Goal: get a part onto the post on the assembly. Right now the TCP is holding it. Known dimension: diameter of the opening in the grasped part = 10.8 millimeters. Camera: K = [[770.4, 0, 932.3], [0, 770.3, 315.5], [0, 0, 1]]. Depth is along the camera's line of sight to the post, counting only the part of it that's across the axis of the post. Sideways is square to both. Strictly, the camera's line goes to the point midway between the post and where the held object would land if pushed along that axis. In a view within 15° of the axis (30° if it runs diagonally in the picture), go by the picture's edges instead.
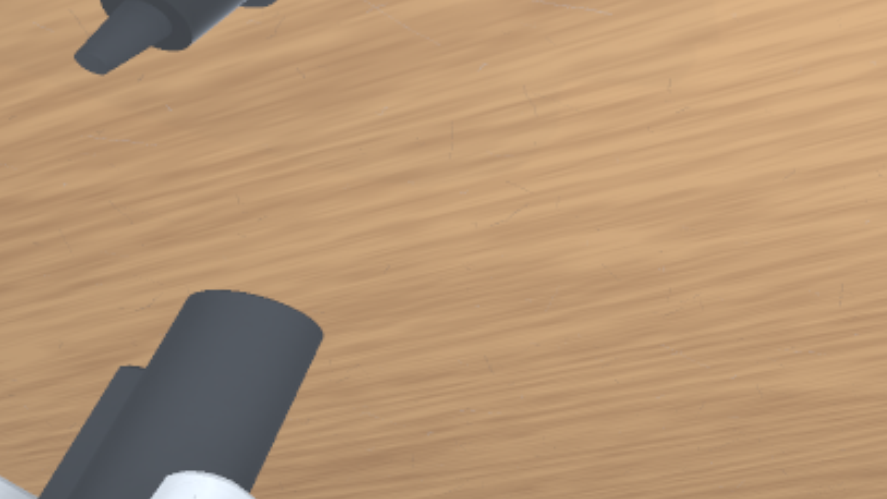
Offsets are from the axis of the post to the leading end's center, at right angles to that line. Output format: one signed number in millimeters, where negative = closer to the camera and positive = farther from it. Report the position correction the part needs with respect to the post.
-16.0
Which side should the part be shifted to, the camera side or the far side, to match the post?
The camera side, 16.0 mm.
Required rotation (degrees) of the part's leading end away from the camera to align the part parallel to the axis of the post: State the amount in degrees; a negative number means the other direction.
6
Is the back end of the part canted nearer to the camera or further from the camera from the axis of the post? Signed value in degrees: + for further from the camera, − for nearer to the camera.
6
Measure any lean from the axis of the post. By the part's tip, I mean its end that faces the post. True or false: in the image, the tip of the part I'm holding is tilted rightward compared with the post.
False
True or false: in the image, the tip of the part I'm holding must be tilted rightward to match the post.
True
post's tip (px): x=91, y=63
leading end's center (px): x=258, y=318
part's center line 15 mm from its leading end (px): x=202, y=424
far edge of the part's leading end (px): x=237, y=333
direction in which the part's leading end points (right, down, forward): [0.00, -0.85, 0.52]
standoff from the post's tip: 9.6 mm
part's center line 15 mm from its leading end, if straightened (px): x=189, y=415
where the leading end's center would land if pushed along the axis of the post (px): x=296, y=264
